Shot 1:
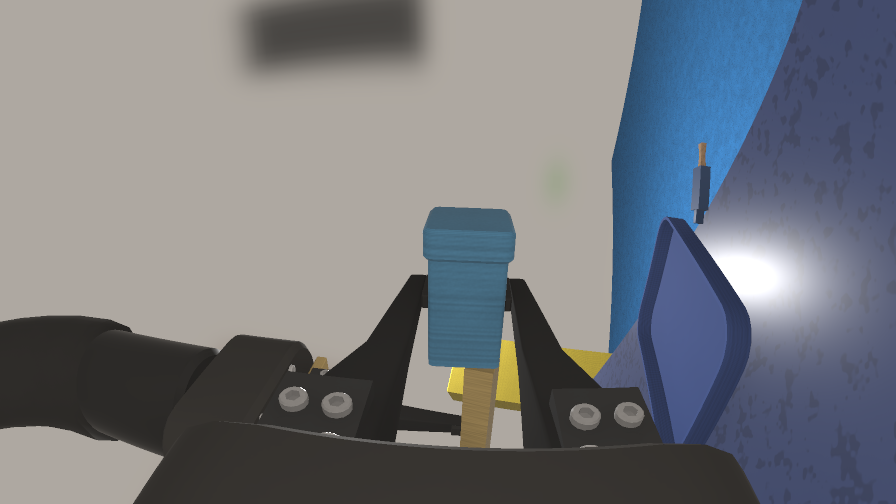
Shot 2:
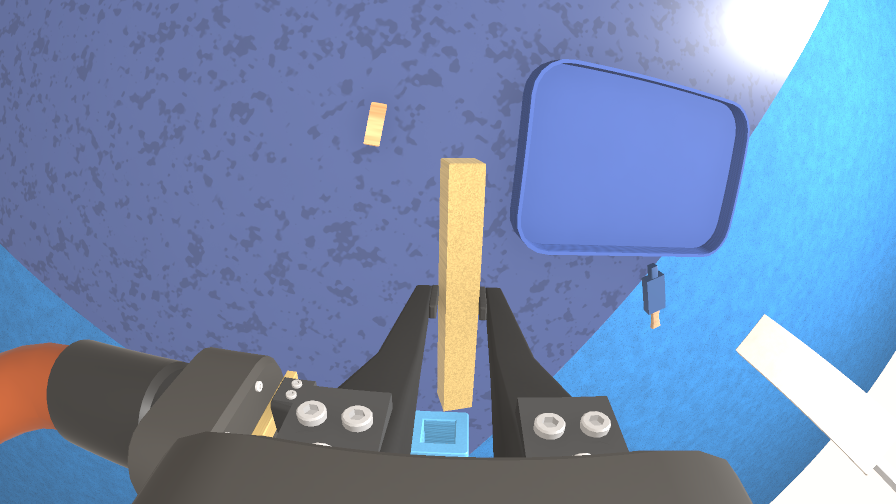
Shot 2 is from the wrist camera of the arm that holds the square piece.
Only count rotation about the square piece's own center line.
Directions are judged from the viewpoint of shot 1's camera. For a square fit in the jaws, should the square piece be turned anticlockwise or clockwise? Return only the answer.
Anticlockwise
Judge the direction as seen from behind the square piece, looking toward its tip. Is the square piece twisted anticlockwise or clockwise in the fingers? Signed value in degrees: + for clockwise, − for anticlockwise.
-16.0
